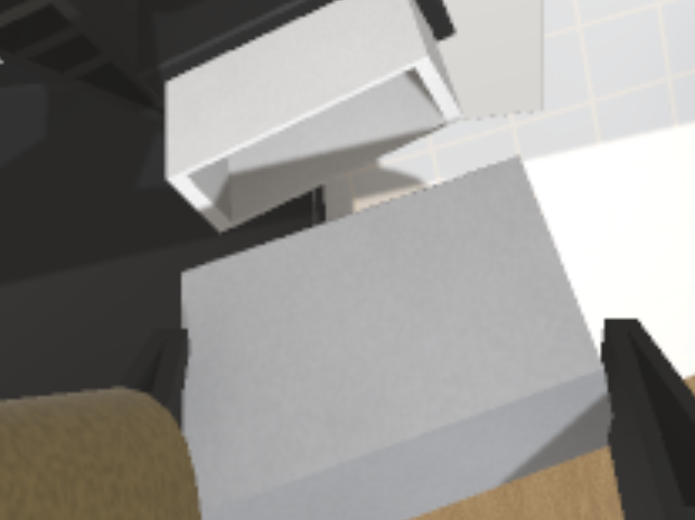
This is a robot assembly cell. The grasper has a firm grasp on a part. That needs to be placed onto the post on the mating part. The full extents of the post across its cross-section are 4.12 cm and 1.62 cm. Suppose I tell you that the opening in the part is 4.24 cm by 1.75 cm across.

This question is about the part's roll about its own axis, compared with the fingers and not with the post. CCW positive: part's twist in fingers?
+12°
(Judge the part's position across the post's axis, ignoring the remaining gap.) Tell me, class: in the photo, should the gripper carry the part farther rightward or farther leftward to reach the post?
It should carry it farther leftward.
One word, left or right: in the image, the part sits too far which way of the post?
right
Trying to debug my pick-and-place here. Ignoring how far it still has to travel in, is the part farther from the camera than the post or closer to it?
Farther
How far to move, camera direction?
3 mm toward the camera.
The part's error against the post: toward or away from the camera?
Away
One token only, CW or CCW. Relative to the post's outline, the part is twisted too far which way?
CW
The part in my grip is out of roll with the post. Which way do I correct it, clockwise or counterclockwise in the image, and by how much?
Counterclockwise, by 9°.
